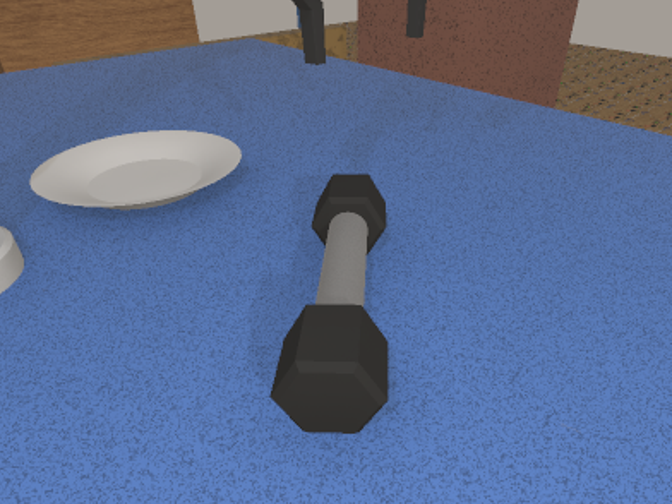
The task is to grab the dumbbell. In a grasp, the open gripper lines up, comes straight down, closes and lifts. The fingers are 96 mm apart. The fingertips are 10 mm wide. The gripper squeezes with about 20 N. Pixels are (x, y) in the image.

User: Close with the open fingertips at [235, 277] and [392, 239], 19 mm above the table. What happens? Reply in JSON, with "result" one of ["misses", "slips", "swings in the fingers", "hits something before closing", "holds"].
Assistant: {"result": "swings in the fingers"}
